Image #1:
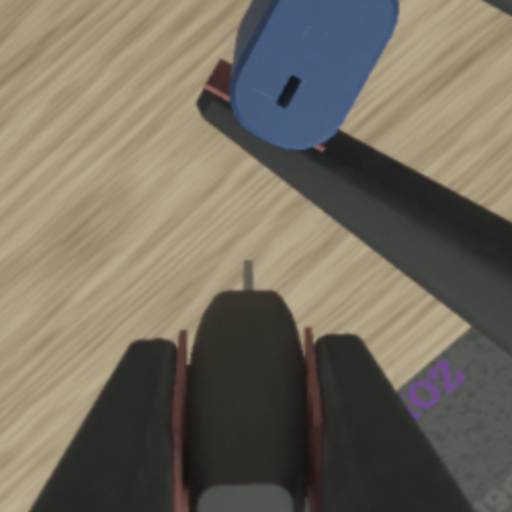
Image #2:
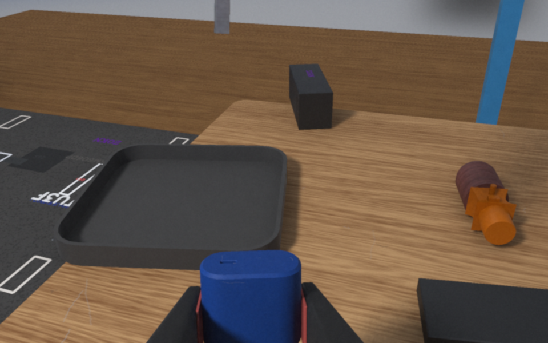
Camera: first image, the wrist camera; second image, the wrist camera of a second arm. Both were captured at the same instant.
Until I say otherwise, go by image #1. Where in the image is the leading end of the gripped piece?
(248, 277)
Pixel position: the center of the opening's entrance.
(288, 91)
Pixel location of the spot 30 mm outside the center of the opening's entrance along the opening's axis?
(284, 180)
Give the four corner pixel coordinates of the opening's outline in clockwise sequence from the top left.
(291, 74), (301, 79), (285, 108), (275, 102)
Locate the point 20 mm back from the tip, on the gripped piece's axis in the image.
(247, 372)
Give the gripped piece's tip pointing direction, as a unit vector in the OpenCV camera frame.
[-0.03, -0.19, 0.98]
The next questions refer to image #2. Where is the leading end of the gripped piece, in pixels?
(221, 33)
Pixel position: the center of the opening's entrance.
(228, 261)
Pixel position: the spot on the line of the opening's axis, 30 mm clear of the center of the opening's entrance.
(224, 152)
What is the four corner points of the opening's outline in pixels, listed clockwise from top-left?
(220, 260), (236, 260), (236, 262), (220, 263)
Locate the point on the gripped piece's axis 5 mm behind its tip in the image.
(222, 11)
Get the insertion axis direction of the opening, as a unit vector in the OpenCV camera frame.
[0.01, 0.96, 0.26]
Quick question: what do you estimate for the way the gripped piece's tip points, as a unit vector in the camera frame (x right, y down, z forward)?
[-0.04, 0.96, 0.27]
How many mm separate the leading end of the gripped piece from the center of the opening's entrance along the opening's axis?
58.7 mm
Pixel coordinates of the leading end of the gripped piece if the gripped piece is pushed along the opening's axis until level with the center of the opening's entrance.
(229, 256)
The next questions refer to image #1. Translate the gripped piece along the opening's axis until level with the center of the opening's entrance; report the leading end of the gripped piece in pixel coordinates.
(265, 77)
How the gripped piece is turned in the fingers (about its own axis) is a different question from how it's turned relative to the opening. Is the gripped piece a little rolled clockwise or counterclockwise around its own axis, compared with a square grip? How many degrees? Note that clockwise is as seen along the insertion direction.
0°
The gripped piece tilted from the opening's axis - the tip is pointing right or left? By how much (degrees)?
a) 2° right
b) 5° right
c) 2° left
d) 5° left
c
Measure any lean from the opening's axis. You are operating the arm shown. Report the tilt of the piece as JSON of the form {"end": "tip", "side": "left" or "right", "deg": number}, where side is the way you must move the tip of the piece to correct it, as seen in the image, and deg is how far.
{"end": "tip", "side": "right", "deg": 2}
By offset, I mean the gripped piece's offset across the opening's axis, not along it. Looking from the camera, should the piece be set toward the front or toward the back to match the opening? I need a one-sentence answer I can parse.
It should be set toward the back.
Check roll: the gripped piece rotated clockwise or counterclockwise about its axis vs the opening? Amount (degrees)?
Counterclockwise, 28°
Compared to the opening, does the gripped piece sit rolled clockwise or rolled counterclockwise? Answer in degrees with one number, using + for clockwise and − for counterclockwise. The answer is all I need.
-28
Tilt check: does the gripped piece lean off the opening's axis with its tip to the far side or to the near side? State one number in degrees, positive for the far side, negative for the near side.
3
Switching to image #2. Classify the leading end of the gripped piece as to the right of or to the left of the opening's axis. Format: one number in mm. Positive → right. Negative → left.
0.4
